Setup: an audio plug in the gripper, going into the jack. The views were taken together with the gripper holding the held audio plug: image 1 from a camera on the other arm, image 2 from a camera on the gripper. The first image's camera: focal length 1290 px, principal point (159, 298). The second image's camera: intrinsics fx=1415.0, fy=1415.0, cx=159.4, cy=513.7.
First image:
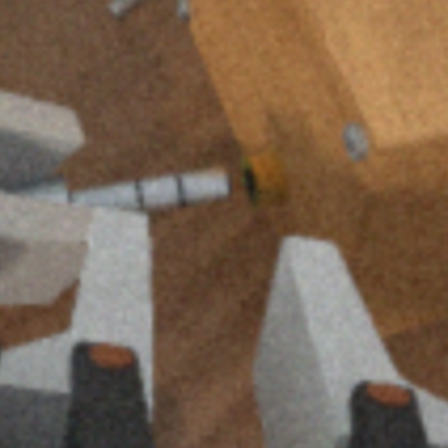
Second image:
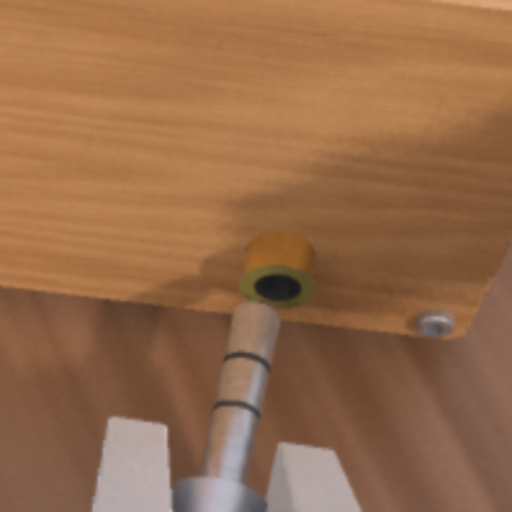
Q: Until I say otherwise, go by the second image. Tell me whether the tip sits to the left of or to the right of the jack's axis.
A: left
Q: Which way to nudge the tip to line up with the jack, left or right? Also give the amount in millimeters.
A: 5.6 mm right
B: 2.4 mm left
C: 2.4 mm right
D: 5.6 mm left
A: C
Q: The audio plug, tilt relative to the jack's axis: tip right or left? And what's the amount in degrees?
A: right, 6°
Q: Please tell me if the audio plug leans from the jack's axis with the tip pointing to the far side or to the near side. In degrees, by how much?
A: far side, 2°
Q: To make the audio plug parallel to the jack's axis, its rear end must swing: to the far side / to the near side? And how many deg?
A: far side, 2°
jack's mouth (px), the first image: (249, 184)
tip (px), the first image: (229, 182)
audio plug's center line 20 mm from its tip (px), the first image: (122, 200)
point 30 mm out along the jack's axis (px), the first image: (91, 227)
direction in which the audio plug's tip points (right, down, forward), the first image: [0.98, -0.17, 0.10]
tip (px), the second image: (258, 310)
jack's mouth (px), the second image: (277, 287)
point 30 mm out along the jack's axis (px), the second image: (264, 483)
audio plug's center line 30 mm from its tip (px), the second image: (218, 502)
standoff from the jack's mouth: 3.1 mm
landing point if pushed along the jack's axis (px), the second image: (259, 291)
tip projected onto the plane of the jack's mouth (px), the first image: (245, 178)
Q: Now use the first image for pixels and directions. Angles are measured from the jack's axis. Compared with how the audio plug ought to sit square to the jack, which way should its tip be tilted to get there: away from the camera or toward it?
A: Away from the camera
